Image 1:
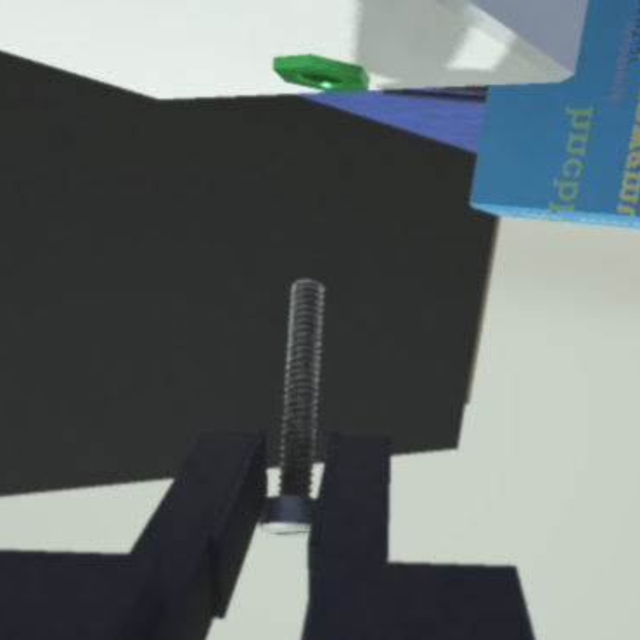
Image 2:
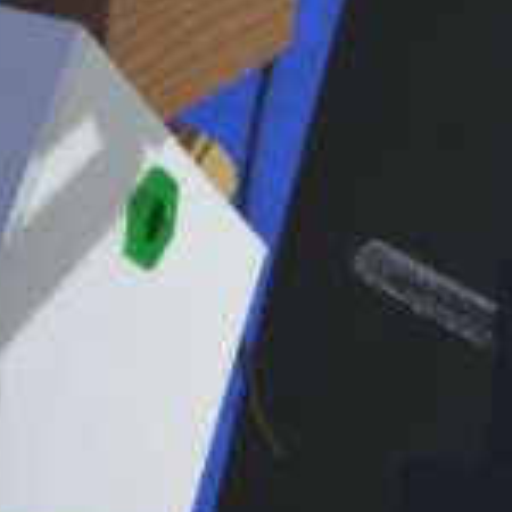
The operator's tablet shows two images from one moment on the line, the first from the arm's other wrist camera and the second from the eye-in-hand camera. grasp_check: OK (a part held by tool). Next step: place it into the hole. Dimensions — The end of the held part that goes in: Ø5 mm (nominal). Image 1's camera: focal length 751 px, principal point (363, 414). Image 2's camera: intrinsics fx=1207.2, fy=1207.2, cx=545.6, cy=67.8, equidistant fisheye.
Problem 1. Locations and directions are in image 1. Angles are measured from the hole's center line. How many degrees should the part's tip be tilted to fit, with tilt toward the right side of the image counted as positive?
3°

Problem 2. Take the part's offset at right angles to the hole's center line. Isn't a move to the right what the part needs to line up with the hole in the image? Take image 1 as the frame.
No

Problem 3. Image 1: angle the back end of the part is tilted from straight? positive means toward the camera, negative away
+29°
